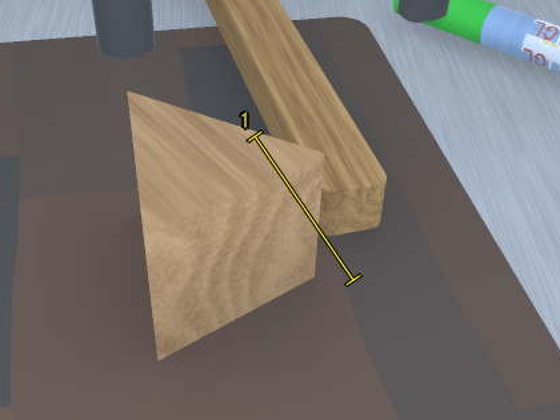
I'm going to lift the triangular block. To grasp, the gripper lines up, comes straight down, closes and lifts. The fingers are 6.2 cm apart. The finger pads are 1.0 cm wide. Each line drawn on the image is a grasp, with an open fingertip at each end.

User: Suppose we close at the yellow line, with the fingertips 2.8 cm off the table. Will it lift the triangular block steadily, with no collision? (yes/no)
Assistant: no
